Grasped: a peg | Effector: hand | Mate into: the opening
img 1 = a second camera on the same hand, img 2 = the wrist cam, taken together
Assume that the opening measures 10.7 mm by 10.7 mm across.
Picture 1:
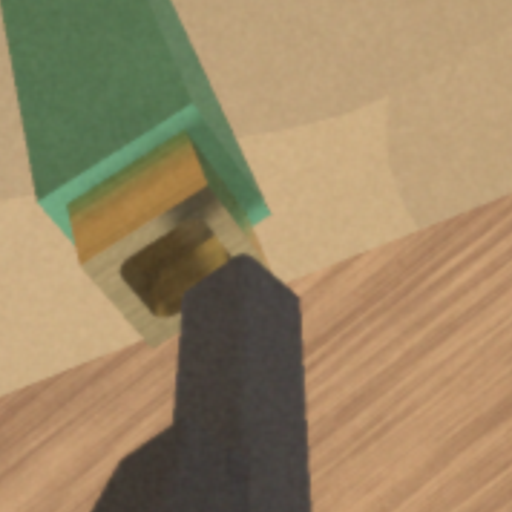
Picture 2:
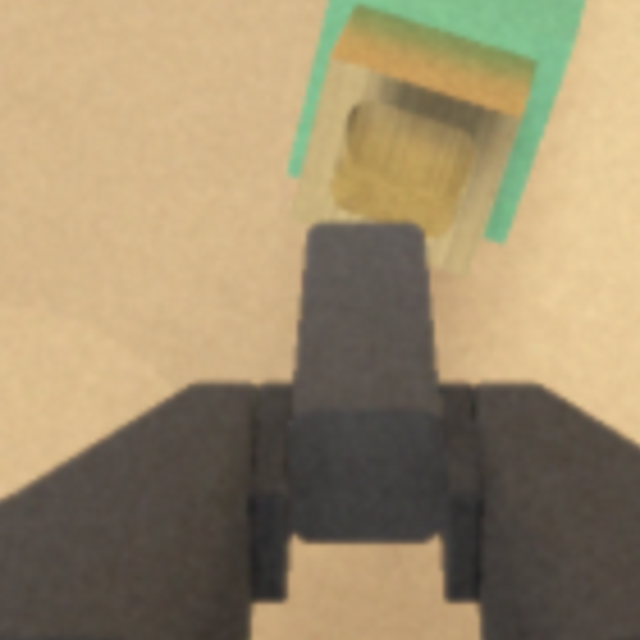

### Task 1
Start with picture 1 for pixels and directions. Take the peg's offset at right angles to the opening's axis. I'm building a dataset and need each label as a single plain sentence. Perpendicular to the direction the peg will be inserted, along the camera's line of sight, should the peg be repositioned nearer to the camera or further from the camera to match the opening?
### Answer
It should be repositioned further from the camera.
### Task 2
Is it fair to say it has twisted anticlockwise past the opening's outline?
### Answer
Yes
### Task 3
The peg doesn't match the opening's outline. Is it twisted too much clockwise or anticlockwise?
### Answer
anticlockwise
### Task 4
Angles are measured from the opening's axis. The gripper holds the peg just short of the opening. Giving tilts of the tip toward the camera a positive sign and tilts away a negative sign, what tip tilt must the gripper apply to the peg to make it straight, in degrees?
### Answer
+5°
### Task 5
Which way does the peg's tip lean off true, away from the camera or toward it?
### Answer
Away
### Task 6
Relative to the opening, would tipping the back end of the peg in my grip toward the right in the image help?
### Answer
Yes
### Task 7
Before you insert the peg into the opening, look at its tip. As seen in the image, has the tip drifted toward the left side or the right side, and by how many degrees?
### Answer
The right side, 16 degrees
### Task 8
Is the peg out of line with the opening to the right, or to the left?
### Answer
right
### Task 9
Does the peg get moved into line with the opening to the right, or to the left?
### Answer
left
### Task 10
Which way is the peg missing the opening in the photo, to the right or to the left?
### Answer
It's missing it to the right.
